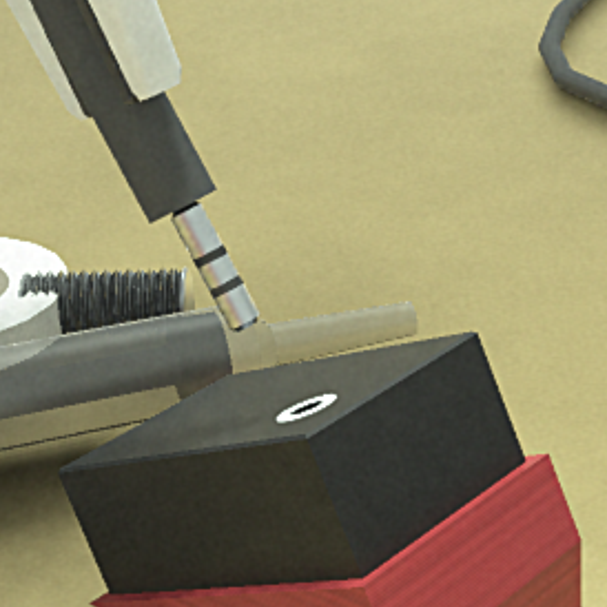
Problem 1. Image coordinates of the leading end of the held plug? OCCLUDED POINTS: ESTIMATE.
(247, 326)
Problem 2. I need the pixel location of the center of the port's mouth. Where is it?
(306, 408)
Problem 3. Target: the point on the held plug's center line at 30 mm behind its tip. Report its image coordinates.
(108, 66)
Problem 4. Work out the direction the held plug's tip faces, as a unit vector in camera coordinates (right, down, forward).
[0.45, 0.88, 0.14]
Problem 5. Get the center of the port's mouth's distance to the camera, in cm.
20.9 cm
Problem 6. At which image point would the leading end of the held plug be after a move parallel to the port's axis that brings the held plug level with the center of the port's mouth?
(283, 414)
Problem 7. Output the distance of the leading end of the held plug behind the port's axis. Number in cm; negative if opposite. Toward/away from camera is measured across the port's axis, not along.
0.14
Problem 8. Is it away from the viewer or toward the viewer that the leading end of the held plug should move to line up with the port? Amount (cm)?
Toward, 0.14 cm
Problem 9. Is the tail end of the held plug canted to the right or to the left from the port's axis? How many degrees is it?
Left, 6°
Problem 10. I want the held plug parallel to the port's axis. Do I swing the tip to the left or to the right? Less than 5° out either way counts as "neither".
Left
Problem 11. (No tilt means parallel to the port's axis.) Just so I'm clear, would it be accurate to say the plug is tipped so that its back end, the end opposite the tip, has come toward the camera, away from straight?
No
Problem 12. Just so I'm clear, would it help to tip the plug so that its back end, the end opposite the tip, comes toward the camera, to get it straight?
Yes
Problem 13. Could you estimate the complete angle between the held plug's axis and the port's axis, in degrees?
7°
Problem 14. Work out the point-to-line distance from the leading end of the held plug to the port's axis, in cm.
0.28 cm
